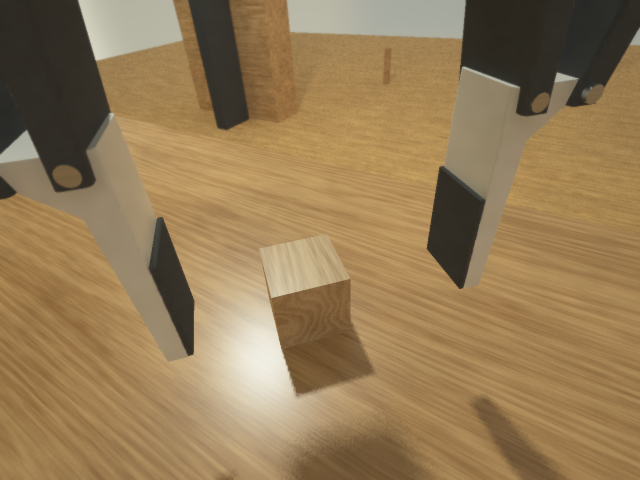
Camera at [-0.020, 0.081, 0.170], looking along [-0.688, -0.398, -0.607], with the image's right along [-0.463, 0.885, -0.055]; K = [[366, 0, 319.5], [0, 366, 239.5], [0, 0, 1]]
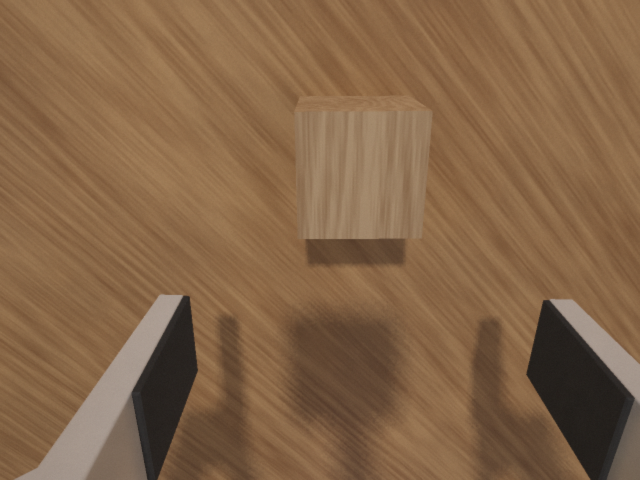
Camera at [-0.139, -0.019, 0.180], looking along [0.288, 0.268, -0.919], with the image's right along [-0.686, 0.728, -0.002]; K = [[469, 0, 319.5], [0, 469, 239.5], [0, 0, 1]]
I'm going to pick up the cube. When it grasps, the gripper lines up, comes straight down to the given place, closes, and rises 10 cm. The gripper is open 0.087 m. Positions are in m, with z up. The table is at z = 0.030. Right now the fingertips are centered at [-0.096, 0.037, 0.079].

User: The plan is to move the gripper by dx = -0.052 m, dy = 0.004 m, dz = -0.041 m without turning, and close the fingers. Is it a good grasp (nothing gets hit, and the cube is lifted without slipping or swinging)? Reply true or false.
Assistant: false

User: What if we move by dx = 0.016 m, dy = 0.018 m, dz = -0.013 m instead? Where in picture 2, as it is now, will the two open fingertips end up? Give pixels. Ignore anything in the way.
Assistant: [220, 373] and [508, 376]
